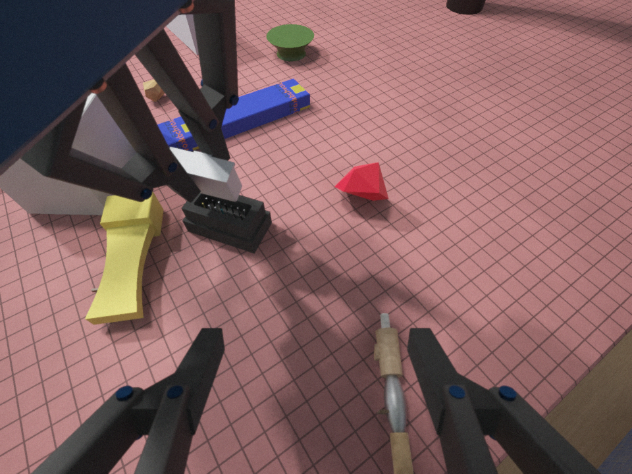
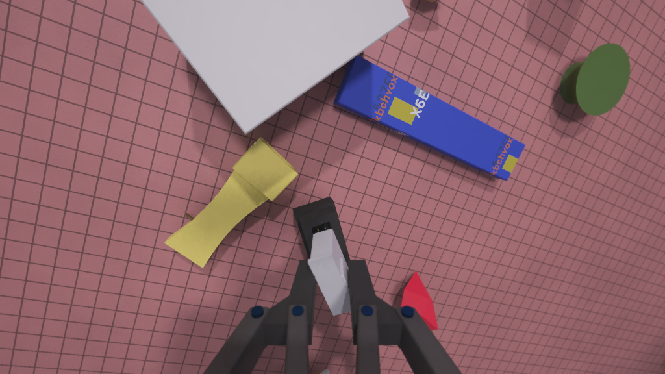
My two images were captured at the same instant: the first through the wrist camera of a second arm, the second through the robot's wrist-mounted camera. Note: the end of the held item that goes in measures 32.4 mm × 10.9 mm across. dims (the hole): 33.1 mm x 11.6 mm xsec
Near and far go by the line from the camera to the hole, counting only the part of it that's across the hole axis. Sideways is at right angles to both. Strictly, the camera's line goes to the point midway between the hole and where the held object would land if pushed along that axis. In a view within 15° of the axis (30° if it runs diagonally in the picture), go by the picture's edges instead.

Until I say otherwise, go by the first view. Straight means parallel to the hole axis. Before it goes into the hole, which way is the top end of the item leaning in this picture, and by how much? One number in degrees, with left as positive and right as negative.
7°
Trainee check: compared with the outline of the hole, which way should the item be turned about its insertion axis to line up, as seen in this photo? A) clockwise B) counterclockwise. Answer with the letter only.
A
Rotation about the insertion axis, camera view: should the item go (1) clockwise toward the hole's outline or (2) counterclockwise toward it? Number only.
1
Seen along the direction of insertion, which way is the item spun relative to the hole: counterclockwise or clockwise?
It's spun counterclockwise.
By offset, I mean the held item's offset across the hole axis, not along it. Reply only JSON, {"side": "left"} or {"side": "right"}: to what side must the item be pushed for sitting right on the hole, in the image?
{"side": "right"}
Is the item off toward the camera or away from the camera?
away from the camera
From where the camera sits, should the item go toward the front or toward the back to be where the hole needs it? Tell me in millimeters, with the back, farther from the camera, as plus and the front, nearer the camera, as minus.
-3 mm
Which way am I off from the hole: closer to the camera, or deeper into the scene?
Deeper into the scene.
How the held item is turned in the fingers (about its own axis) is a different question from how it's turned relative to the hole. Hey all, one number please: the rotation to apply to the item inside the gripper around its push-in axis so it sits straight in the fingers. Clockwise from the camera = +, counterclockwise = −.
19°
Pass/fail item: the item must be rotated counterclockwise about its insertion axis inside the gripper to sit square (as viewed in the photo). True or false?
False
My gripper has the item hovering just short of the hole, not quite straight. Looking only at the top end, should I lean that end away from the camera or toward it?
Away from the camera.
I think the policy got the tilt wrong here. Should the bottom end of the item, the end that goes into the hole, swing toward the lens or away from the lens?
toward
